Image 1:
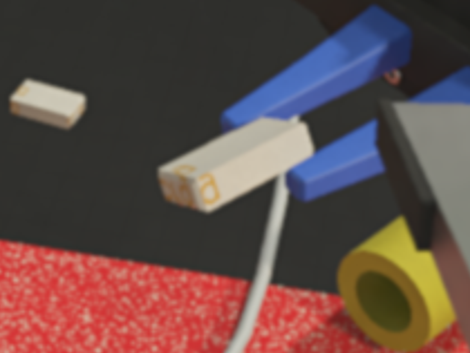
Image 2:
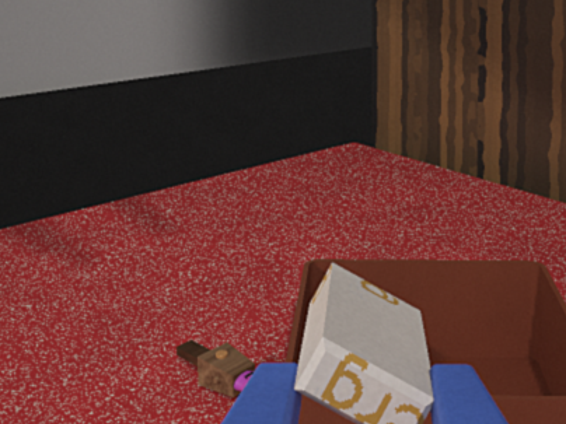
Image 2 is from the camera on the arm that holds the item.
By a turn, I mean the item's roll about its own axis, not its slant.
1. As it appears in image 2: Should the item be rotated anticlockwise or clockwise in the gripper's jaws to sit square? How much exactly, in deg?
Anticlockwise, 29°
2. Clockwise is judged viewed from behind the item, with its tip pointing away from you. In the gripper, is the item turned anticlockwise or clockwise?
Clockwise
